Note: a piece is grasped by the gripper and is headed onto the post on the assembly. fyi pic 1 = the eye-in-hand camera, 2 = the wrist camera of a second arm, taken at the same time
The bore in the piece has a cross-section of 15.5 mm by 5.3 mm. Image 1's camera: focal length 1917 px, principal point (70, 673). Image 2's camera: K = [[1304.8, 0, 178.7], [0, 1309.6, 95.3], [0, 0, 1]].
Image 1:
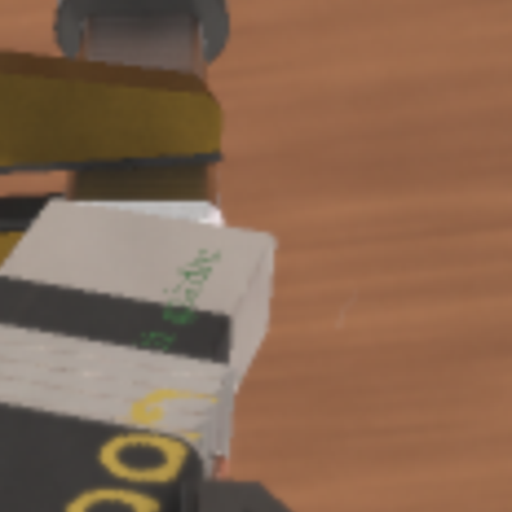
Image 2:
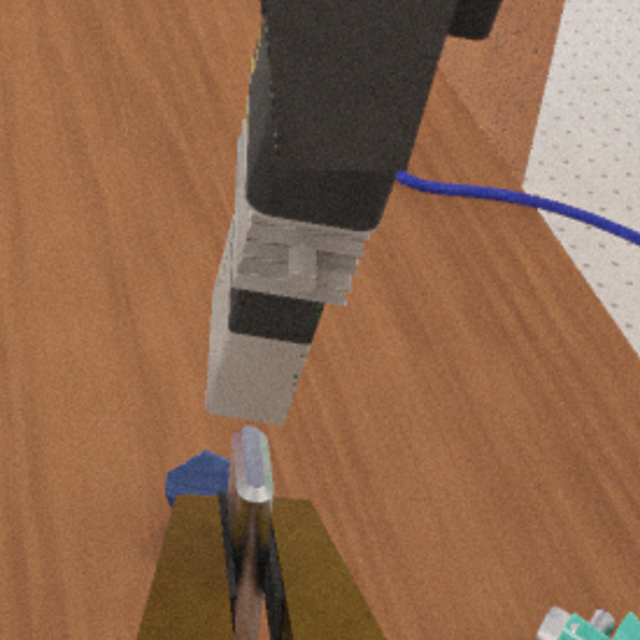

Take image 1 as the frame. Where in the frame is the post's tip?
(141, 229)
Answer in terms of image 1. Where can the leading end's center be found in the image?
(159, 265)
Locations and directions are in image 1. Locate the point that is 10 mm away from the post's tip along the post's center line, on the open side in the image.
(141, 270)
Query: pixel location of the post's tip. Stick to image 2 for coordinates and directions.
(253, 455)
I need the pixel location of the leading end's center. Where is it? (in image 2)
(246, 356)
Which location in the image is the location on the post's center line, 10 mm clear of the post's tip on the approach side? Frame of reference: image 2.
(259, 387)
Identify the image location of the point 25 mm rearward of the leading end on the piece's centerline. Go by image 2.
(291, 207)
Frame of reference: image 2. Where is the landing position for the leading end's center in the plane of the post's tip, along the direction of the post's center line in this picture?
(238, 448)
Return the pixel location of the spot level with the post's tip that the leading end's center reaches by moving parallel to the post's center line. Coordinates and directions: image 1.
(158, 209)
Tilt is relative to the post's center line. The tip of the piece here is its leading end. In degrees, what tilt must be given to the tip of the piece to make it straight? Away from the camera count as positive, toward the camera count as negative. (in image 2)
-16°
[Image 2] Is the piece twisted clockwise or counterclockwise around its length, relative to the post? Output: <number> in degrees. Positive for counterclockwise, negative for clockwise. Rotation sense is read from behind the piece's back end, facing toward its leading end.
-3
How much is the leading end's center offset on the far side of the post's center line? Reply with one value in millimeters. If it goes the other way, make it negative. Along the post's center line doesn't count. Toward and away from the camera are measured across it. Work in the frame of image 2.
+1.2
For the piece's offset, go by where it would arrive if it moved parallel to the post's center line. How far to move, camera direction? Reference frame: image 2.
1.2 mm toward the camera.
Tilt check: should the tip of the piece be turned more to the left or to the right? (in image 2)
right
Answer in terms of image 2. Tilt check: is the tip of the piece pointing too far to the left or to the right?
left
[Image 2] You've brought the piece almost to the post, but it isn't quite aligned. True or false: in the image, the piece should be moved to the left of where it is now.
False
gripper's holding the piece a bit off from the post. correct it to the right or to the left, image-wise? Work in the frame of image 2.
to the right
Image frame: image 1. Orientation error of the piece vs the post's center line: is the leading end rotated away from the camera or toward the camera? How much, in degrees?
Toward, 6°
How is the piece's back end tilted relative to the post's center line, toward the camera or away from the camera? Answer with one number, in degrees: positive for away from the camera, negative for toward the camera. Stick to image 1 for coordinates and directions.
+6
